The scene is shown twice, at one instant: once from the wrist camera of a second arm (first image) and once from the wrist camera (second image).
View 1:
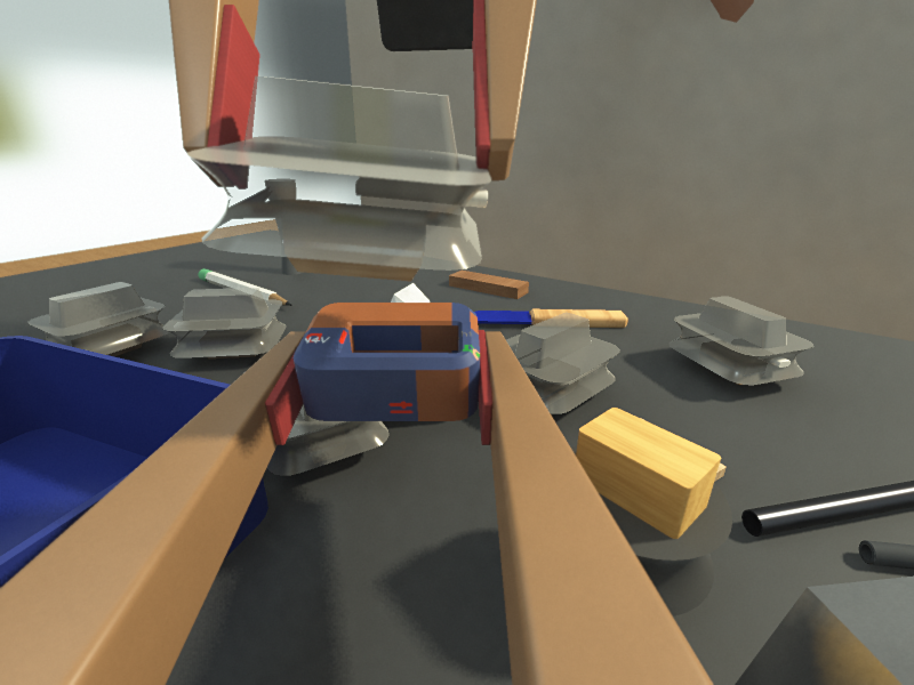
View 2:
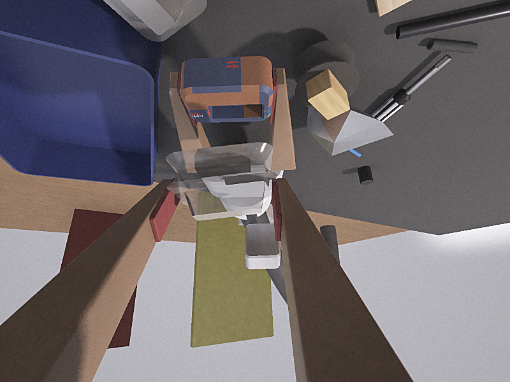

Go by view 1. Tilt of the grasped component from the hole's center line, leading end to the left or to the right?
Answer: left

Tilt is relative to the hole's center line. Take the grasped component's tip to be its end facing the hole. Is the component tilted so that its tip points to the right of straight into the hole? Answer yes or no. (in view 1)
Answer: no

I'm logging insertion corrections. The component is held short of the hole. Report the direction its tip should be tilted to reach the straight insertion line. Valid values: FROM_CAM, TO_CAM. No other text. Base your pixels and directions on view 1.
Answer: FROM_CAM

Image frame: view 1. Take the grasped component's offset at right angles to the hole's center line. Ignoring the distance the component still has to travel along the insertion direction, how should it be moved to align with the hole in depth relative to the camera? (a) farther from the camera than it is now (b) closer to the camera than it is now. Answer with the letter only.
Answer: a

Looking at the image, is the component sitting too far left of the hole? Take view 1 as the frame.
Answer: Yes

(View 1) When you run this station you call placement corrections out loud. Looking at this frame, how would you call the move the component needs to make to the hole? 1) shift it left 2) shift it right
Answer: 2

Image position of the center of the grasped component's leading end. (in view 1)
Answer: (359, 267)

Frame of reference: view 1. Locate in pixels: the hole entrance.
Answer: (402, 336)

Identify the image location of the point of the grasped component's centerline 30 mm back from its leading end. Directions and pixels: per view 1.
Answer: (358, 137)

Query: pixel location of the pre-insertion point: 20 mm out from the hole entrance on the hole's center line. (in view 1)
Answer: (397, 271)

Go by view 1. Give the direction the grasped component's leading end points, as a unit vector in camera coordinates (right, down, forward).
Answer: [-0.09, 0.87, 0.48]

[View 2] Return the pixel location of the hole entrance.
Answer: (236, 113)

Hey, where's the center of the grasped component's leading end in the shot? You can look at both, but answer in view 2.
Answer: (222, 150)

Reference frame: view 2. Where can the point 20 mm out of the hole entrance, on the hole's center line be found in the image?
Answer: (236, 143)

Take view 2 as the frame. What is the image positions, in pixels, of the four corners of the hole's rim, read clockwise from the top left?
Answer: (207, 106), (262, 105), (262, 118), (211, 120)

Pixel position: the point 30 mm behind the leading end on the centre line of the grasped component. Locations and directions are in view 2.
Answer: (226, 197)

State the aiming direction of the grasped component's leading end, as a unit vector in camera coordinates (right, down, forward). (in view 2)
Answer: [-0.12, -0.95, 0.30]

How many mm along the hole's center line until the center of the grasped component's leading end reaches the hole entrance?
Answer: 23 mm

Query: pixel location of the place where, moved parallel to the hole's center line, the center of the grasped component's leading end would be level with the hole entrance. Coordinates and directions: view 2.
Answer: (222, 117)

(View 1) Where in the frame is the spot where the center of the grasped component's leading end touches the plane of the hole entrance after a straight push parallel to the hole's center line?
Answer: (368, 344)

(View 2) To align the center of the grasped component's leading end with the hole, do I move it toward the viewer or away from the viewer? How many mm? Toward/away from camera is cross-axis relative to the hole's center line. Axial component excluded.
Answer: toward, 5 mm

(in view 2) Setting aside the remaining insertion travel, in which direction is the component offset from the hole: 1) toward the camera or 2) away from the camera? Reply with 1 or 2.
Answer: 2
